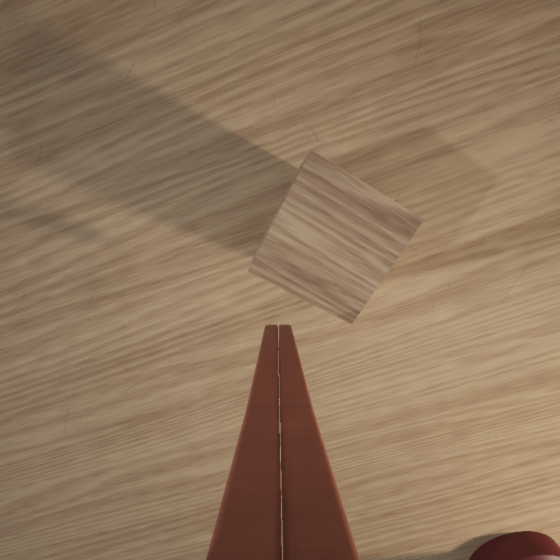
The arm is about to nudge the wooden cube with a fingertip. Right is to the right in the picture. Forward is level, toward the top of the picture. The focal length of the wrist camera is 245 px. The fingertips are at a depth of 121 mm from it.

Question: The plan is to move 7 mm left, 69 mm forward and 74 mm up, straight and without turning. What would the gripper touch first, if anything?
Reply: Nothing

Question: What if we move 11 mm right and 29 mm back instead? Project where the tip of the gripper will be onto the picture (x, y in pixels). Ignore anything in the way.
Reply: [298, 377]

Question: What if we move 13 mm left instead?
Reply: [250, 328]

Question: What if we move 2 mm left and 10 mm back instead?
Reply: [273, 346]

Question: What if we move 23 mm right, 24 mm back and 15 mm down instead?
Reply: [316, 351]

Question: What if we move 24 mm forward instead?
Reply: [277, 282]

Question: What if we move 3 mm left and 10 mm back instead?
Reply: [271, 345]

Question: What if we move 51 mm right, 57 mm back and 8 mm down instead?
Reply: [363, 407]
